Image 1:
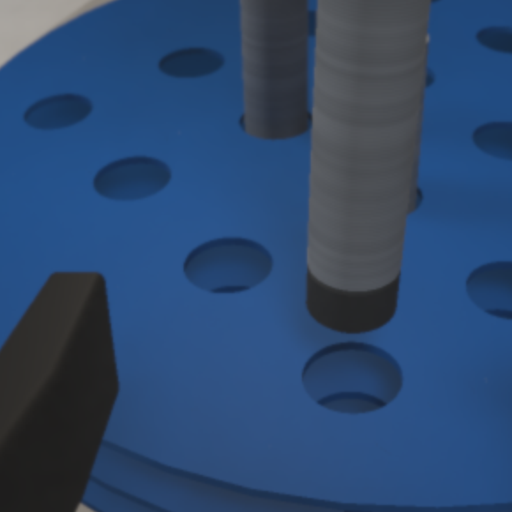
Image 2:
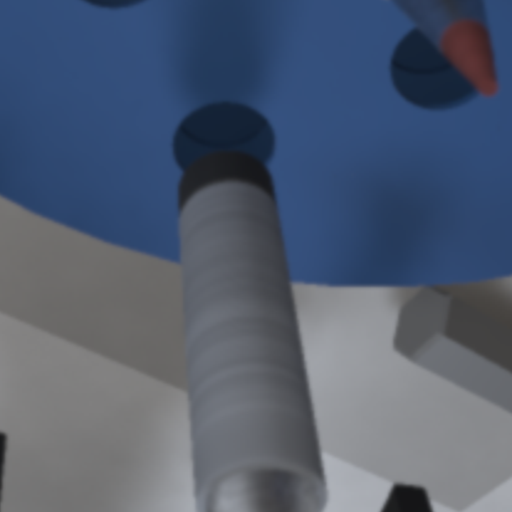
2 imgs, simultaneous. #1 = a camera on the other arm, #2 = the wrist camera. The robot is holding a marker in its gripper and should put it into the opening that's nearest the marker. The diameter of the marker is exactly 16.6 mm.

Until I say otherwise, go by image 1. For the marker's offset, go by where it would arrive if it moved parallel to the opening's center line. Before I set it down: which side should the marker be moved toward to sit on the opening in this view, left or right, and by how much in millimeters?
Right, 1 millimeter
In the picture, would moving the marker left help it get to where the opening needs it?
No
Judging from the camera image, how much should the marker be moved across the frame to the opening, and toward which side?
1 mm toward the right
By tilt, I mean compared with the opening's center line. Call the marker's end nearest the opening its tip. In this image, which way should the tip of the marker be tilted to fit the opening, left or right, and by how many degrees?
Right, 2 degrees
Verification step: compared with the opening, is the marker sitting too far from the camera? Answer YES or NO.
YES
